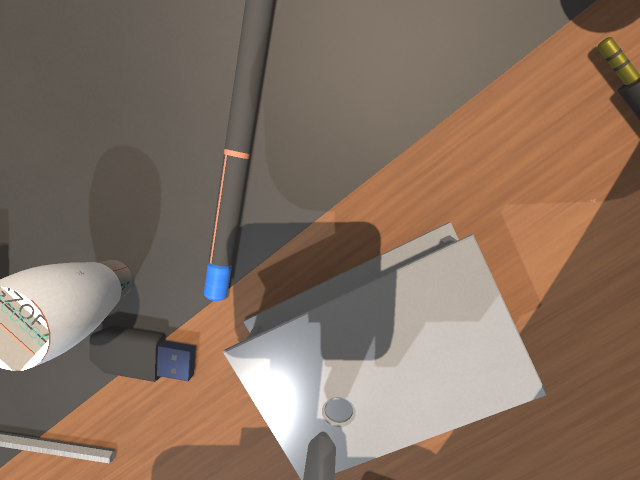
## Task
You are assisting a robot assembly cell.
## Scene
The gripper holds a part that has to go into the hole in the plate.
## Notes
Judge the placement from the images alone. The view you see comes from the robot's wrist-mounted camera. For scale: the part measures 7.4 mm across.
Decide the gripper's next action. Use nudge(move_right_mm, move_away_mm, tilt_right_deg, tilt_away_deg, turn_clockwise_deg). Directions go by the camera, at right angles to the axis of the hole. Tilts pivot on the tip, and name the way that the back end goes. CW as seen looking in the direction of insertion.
nudge(3.9, -2.2, 0, 0, 0)
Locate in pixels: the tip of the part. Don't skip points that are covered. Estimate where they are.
(323, 435)
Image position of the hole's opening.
(338, 412)
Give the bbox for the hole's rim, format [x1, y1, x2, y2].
[324, 399, 352, 424]
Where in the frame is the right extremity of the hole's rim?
(352, 413)
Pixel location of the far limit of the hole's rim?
(337, 424)
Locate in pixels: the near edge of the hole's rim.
(339, 399)
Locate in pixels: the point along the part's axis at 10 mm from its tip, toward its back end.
(320, 466)
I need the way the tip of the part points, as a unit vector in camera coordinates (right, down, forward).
[0.09, -0.20, 0.98]
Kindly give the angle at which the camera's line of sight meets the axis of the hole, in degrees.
38 deg
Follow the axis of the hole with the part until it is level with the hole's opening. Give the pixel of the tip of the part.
(325, 417)
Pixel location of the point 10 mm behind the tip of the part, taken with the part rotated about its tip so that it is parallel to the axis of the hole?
(320, 466)
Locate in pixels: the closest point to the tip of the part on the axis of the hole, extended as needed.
(337, 430)
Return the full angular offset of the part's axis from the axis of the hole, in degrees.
0 deg
